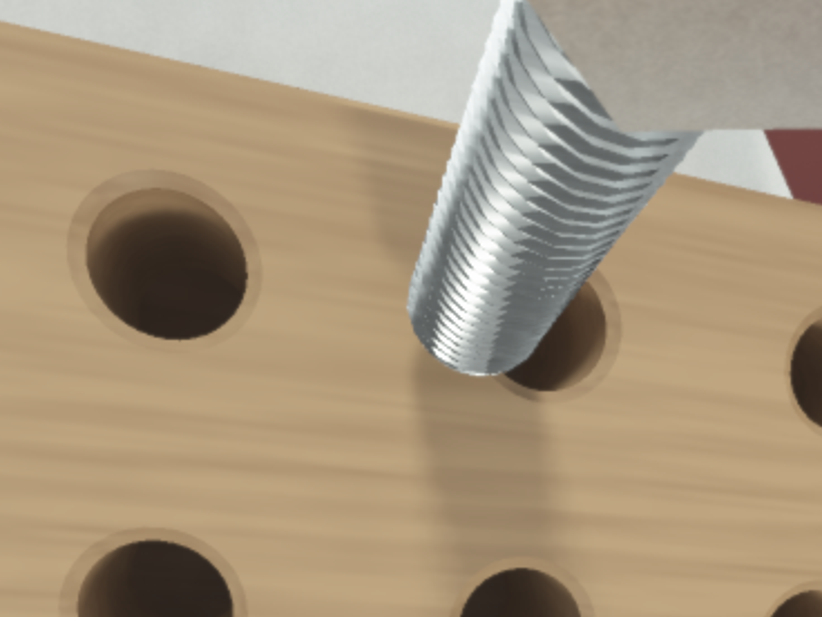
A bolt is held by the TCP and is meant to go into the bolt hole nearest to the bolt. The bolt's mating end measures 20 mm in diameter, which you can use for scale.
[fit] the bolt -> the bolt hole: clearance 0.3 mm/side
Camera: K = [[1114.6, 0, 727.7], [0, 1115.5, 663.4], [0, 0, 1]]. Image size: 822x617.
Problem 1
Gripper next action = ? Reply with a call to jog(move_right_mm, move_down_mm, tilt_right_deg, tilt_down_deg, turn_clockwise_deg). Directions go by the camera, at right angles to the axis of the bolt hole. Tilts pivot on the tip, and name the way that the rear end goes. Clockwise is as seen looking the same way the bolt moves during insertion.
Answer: jog(12.7, 0.1, 0, 9, 0)
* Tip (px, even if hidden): (474,312)
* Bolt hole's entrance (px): (547,324)
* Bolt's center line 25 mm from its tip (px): (506,252)
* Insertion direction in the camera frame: [-0.37, -0.15, 0.91]
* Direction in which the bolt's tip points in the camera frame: [-0.37, 0.01, 0.93]

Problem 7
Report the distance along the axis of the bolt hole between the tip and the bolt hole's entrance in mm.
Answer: Can't tell exactly from nearly end-on: probably 4 to 23 mm. A side view would help.
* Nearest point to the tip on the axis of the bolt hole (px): (559,317)
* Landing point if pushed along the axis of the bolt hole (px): (466,319)
